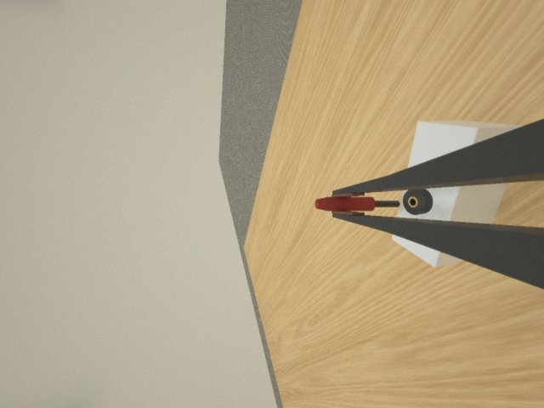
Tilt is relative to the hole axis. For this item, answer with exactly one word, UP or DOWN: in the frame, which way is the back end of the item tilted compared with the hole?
UP
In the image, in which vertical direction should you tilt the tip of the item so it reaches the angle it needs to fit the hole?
Up
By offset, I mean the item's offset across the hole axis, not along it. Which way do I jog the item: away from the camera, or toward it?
toward
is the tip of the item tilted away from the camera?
no
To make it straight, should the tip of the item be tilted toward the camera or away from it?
The tip should be tilted 8° away from the camera.
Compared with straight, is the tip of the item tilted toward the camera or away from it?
The tip is tilted 8° toward the camera.
